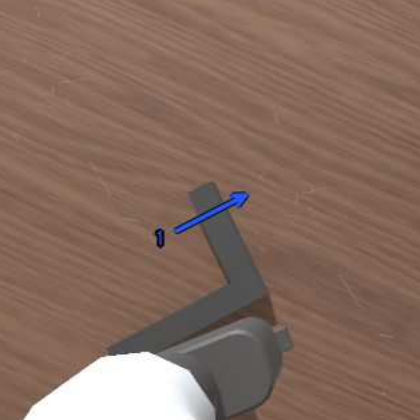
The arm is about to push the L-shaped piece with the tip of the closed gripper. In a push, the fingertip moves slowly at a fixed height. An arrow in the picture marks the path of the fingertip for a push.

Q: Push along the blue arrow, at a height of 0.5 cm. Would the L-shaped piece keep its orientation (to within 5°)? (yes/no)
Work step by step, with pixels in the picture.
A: The push goes from [176, 230] to [245, 195].
In the picture, it goes mostly right.
The center of mass is at [202, 285].
The push's line passes above the center of mass.
Pushing right, above the center of mass, turns it clockwise.
Answer: no
